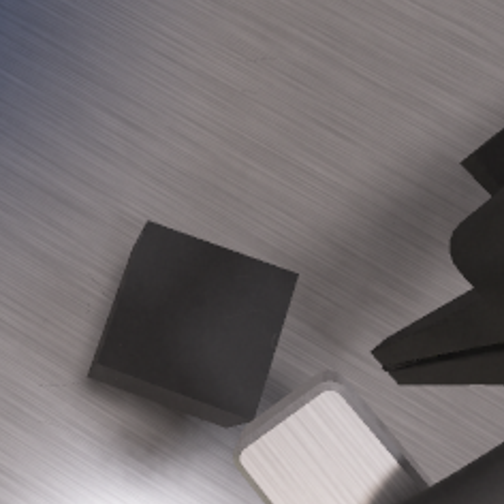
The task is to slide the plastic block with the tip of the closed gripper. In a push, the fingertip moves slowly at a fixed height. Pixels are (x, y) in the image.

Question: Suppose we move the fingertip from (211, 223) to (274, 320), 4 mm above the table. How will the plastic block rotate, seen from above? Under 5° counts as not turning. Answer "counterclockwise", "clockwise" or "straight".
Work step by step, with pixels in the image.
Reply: In the image, it goes mostly down.
The center of mass is at (188, 327). Projected to the push's height, it's at (180, 334).
The push's line passes right of the center of mass.
Pushing down, right of the center of mass, turns it clockwise.
Answer: clockwise
